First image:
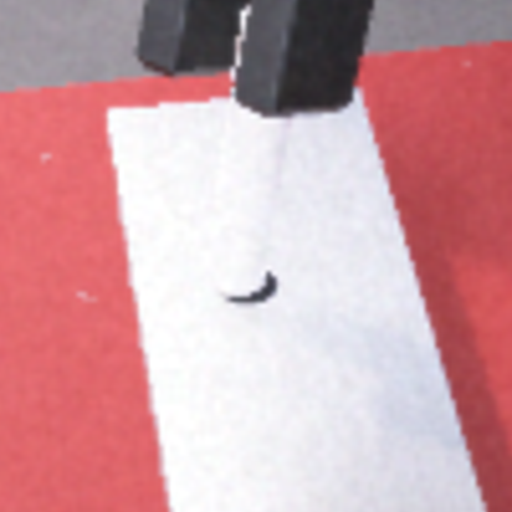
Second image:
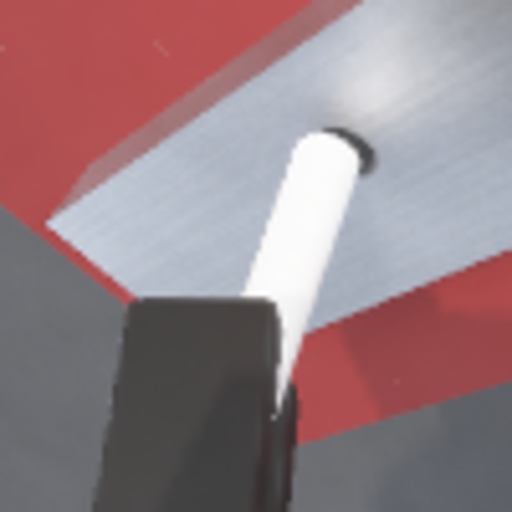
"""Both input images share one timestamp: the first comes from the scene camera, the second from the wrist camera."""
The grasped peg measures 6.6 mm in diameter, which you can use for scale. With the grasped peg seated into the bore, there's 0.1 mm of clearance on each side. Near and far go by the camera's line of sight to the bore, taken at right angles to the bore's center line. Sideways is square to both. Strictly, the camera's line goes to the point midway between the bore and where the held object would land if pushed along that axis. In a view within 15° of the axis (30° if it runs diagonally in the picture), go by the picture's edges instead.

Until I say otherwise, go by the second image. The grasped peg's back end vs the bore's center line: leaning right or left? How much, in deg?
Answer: 11 deg right
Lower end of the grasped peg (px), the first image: (232, 285)
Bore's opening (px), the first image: (247, 286)
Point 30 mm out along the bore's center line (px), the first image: (230, 32)
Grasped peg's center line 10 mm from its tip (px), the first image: (245, 204)
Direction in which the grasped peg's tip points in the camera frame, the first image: [-0.17, 0.71, 0.68]
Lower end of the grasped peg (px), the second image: (331, 146)
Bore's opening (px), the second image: (348, 152)
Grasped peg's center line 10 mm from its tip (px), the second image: (303, 227)
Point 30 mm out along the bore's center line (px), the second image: (206, 377)
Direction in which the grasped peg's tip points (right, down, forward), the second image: [0.23, -0.87, 0.43]
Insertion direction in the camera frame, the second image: [0.38, -0.77, 0.51]
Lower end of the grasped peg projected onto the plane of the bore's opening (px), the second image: (334, 142)
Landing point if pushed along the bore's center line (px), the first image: (232, 289)
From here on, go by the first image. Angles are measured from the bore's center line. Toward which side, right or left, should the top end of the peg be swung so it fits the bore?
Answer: left
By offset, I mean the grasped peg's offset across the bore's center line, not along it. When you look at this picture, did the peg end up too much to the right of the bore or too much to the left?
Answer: left
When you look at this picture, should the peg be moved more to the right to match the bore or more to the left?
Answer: right
